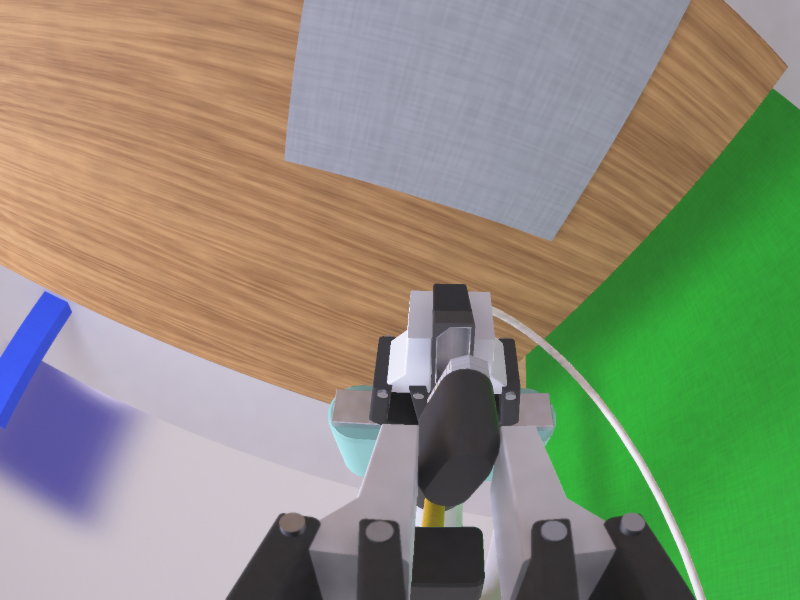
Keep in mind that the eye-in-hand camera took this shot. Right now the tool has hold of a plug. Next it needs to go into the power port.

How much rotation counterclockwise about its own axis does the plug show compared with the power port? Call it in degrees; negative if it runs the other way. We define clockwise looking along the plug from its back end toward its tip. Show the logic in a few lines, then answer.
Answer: Across its tip, its midline runs from [438, 379] to [468, 390]
Matched to the power port, that would run from [437, 384] to [470, 385]
So it's rolled about 23° clockwise
So: -23

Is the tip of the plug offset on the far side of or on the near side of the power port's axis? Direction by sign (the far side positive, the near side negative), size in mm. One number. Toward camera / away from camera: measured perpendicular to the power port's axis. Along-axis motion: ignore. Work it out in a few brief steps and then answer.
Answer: Tip at [454, 384], power port at [452, 361]
Gap along the axis ≈ 15.0 mm
Pushed straight in, it lands at [452, 361]
Its miss has a component of 0.1 px to the near side
Scale that way ≈ 2.63 px/mm
Offset = 0.1 / 2.63 = 0.0 mm
So: 0.0

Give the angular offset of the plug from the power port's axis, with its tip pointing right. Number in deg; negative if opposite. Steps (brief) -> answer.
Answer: Tip at [454, 384]
30 mm back along its center line: [456, 459]
If it were straight, that would be at [457, 449]
The difference has a component of 2.1 px left
At about 4.12 px/mm, that's 2.1 / 4.12 = 0.5 mm
Its back end leans asin(0.5 / 30) = 1° that way, so its tip points right
So: 1

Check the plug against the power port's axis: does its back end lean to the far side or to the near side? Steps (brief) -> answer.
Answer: If it were straight, the plug would be seen about 32° from end-on
It's seen about 39° from end-on
Its back end leans 39 - 32 = 7° to the far side, so its tip points to the near side
So: far side

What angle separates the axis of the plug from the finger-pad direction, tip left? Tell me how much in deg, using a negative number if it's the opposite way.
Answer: 0
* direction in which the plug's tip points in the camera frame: [0.08, -0.46, 0.89]
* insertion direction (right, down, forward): [0.08, -0.35, 0.93]
